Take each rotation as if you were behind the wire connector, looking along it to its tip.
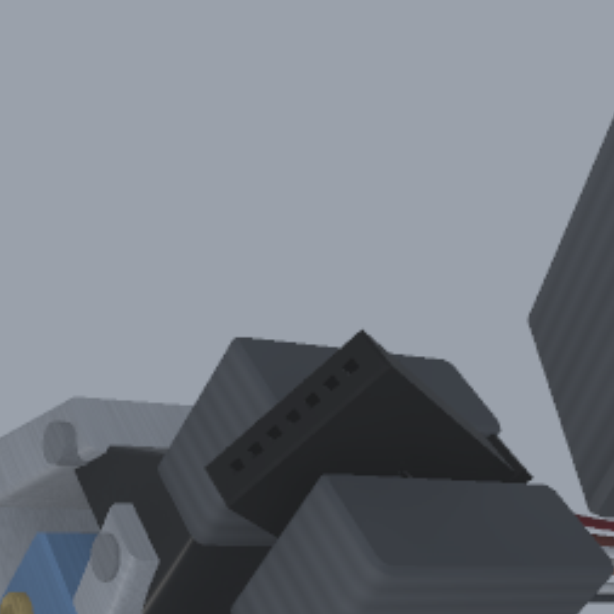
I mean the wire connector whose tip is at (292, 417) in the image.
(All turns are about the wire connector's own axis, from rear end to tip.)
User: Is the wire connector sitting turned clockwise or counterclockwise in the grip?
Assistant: Clockwise
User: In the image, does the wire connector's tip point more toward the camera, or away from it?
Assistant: Toward
